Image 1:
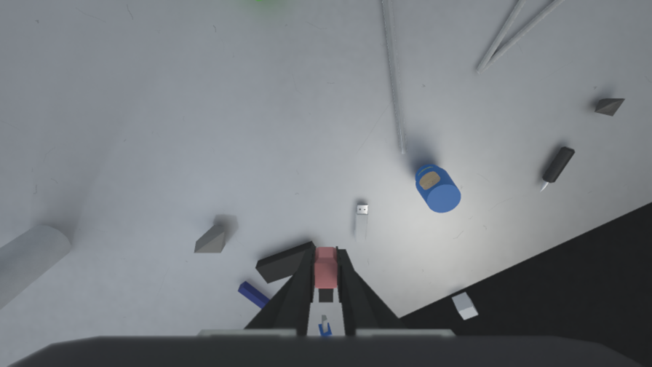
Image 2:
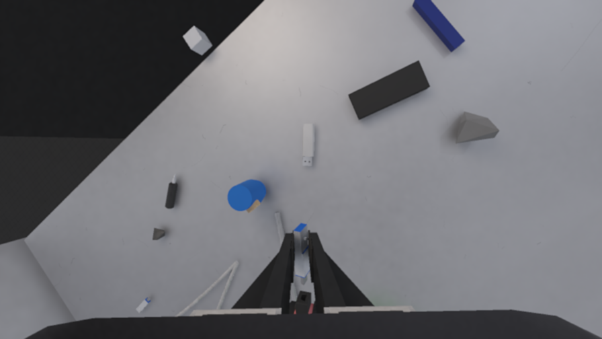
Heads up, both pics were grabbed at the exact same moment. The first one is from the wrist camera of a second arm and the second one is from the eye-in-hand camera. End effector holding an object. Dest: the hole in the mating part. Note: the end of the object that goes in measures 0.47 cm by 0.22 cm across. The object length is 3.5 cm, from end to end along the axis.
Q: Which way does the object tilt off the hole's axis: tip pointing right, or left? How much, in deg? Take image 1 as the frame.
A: Left, 1.7°

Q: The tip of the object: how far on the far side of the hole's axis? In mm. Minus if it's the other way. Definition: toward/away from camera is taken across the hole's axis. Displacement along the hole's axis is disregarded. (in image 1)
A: -1

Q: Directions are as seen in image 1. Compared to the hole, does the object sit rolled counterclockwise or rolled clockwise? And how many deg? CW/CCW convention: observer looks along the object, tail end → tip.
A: Unclear from this view: somewhere between 16.0° clockwise and 20.0° counterclockwise. A closer look or another angle would help.
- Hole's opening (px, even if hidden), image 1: [325, 295]
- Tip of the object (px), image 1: [324, 317]
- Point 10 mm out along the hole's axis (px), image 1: [325, 312]
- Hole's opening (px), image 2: [303, 297]
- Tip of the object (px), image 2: [303, 282]
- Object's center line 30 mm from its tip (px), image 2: [300, 235]
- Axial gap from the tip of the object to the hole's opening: 11 mm
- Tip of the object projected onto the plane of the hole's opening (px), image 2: [304, 299]
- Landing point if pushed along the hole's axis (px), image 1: [324, 298]
